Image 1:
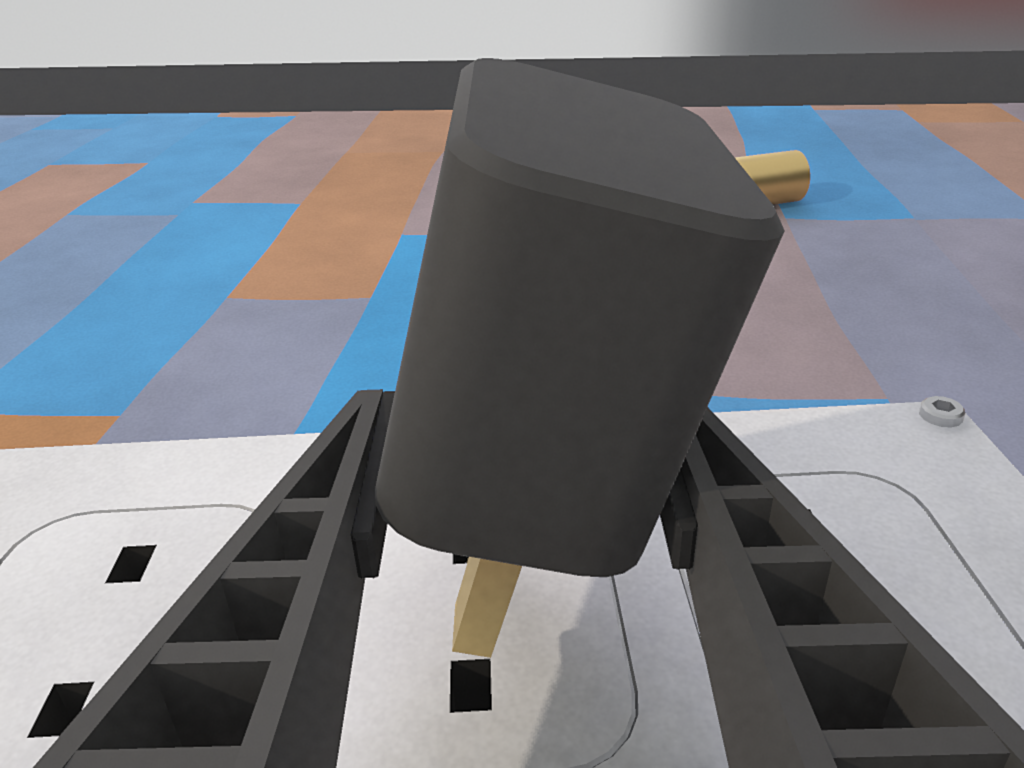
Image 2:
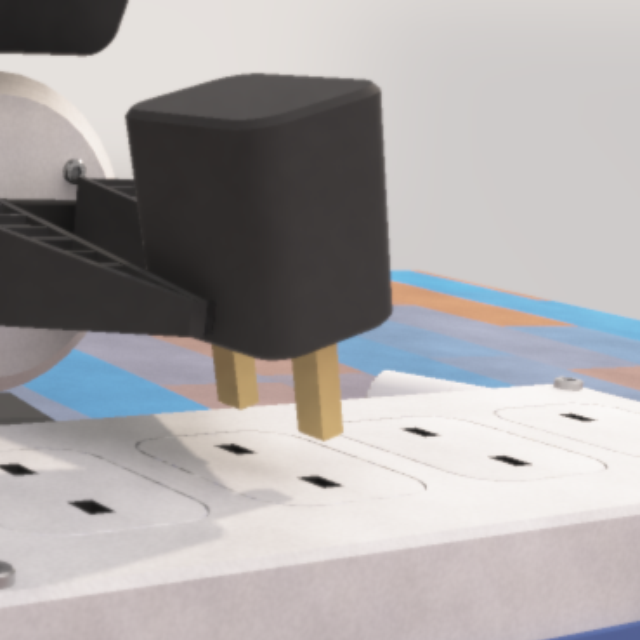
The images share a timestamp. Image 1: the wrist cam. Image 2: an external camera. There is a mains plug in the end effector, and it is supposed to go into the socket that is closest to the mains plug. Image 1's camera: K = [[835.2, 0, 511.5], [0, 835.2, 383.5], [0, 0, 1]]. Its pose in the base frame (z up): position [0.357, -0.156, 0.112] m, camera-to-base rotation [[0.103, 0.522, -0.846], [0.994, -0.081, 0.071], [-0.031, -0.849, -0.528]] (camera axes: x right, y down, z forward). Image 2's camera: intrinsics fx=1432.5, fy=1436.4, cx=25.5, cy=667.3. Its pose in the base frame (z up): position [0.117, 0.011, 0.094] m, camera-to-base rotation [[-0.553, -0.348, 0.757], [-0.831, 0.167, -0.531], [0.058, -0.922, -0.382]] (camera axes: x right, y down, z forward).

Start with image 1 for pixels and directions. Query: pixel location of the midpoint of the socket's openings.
[470, 608]
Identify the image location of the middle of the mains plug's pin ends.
[474, 559]
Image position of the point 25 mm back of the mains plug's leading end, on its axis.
[528, 378]
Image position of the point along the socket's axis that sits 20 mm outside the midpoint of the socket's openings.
[459, 476]
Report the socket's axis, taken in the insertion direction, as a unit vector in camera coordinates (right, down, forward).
[0.03, 0.85, 0.53]
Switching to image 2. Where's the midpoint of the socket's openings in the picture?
[276, 464]
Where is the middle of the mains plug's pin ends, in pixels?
[278, 418]
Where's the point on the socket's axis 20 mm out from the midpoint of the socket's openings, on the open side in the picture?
[291, 343]
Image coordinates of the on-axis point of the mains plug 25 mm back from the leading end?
[263, 268]
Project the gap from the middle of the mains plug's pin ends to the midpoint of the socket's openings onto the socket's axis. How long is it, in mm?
7.8 mm
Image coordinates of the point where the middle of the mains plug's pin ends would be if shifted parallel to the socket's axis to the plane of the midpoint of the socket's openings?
[272, 465]
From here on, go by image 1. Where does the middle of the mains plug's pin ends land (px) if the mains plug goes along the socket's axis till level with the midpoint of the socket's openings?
[478, 607]
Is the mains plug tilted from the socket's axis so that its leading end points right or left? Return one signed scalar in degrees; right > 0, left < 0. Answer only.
-16
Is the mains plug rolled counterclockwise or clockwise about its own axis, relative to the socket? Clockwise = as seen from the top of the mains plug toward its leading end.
Clockwise
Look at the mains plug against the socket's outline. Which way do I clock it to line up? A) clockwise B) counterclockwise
B
